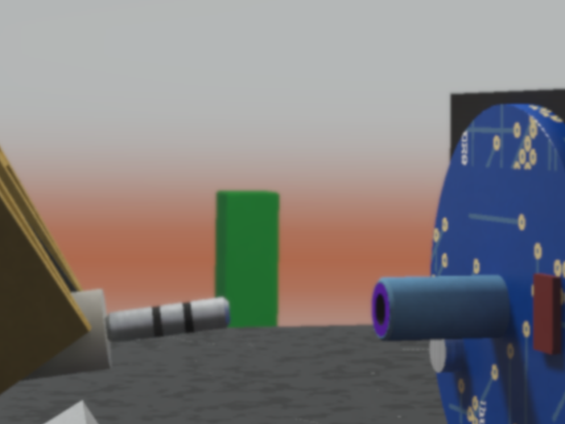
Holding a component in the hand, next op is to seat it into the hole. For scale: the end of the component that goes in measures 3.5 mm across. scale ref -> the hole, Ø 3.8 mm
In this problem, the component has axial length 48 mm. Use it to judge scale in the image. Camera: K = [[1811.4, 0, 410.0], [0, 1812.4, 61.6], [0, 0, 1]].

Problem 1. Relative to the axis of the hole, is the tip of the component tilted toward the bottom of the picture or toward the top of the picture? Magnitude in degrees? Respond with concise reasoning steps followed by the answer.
Tip at (229, 312)
10 mm back along its center line: (141, 323)
If it were straight, that would be at (143, 314)
The difference has a component of 9.6 px toward the bottom of the picture
At about 8.91 px/mm, that's 9.6 / 8.91 = 1.1 mm
Its back end leans asin(1.1 / 10) = 6° that way, so its tip points toward the top of the picture
Final answer: Up, 6 deg
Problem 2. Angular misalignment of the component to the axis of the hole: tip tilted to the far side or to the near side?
Near side
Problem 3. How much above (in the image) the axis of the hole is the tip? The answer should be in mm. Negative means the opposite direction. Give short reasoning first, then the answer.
Tip at (229, 312), hole at (380, 309)
Gap along the axis ≈ 18.4 mm
Pushed straight in, it lands at (380, 308)
Its miss has a component of 1.4 px toward the top of the picture
Scale that way ≈ 8.54 px/mm
Offset = 1.4 / 8.54 = 0.2 mm
Final answer: 0.2
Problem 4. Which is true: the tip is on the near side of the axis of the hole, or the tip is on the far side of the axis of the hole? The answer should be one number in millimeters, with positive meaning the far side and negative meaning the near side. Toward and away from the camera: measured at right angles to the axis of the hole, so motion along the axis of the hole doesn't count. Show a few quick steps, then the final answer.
Tip at (229, 312), hole at (380, 309)
Gap along the axis ≈ 18.4 mm
Pushed straight in, it lands at (380, 308)
Its miss has a component of 0.1 px to the near side
Scale that way ≈ 2.8 px/mm
Offset = 0.1 / 2.8 = 0.0 mm
Final answer: 0.0
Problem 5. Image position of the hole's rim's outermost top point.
(380, 293)
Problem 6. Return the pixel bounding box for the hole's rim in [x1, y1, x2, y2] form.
[375, 293, 386, 325]
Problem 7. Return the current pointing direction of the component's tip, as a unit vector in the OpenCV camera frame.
[0.98, -0.12, 0.13]
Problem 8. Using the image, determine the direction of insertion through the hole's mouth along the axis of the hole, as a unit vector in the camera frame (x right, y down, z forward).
[0.94, 0.02, 0.35]
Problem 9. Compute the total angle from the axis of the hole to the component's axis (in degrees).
15 deg
